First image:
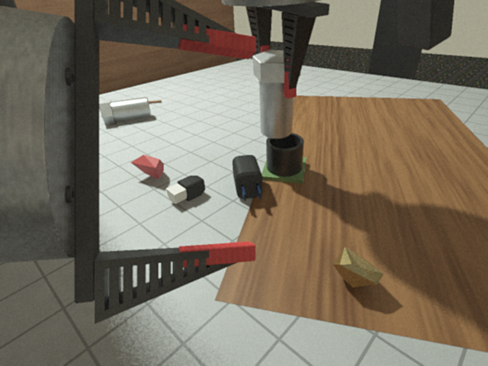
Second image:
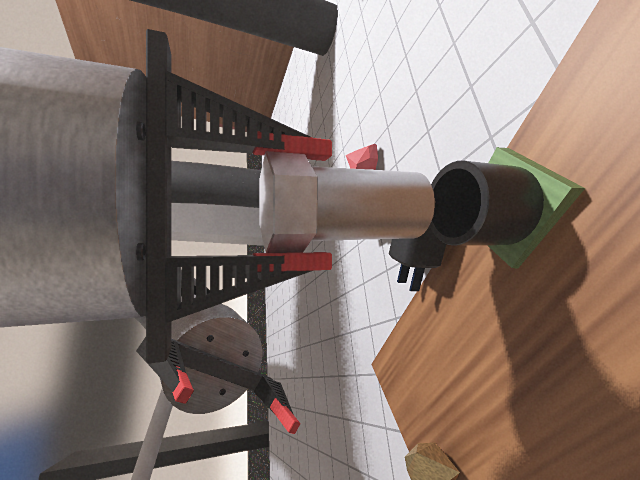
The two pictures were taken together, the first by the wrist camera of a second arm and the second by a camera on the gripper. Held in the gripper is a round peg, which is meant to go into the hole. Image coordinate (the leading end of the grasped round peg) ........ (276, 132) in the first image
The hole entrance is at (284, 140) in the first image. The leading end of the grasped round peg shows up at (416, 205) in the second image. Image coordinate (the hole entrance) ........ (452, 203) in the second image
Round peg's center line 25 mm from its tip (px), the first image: (276, 106)
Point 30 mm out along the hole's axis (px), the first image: (285, 110)
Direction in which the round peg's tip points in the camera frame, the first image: [0.06, 0.78, 0.62]
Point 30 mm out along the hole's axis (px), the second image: (391, 200)
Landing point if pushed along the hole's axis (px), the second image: (437, 206)
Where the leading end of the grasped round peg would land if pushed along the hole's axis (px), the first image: (276, 143)
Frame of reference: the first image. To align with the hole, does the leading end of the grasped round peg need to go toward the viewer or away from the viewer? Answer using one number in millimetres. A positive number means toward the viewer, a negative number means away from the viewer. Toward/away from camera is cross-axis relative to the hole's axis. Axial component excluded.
-5
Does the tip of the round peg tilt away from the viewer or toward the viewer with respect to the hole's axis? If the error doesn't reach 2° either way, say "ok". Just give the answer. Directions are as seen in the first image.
ok
